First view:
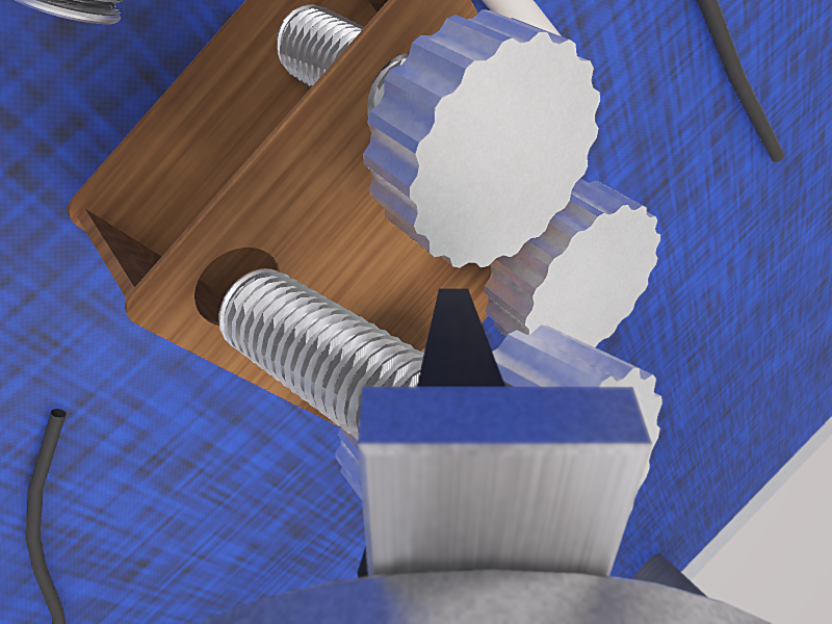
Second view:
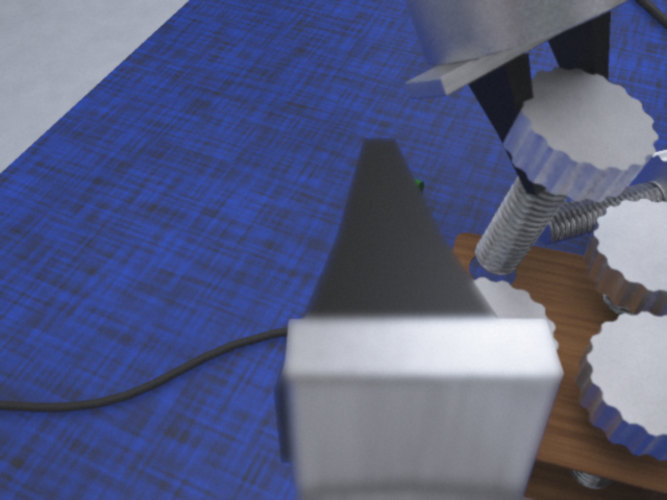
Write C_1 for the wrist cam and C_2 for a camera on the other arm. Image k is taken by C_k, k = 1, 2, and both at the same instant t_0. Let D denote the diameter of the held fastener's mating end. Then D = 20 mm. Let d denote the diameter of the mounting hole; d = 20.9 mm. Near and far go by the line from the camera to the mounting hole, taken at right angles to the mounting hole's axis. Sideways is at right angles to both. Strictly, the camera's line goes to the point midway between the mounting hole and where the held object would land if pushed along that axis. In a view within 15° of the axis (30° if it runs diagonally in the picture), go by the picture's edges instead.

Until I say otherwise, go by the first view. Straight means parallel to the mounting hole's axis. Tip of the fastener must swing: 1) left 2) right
2
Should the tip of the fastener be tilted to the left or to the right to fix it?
The tip should be tilted to the right.
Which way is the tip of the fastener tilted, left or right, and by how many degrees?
Left, 11 degrees
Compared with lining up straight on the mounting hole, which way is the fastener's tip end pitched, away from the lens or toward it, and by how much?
Away from the lens, 2°
